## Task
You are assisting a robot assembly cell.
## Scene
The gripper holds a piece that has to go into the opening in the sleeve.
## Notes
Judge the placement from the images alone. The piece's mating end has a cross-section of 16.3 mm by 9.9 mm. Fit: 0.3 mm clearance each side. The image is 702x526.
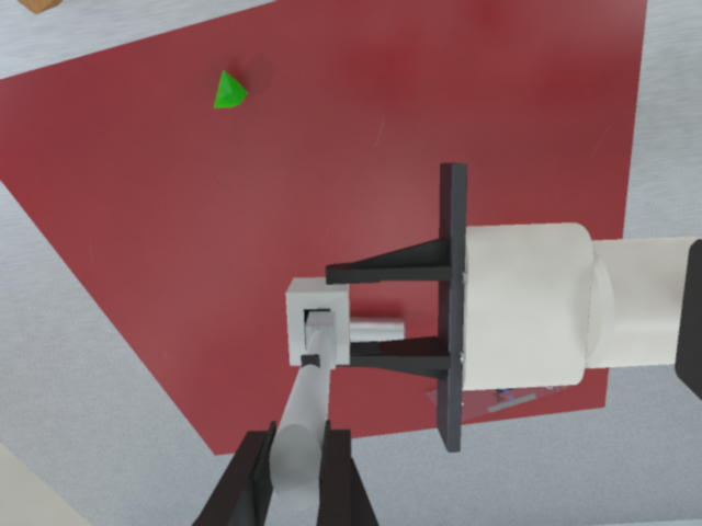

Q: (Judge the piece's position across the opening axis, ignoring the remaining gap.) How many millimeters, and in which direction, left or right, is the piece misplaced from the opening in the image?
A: 2.3 mm, right

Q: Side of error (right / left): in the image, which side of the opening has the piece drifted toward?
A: Right

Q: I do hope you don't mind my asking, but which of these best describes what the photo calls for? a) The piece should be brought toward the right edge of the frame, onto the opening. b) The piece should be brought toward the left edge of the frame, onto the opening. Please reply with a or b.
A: b
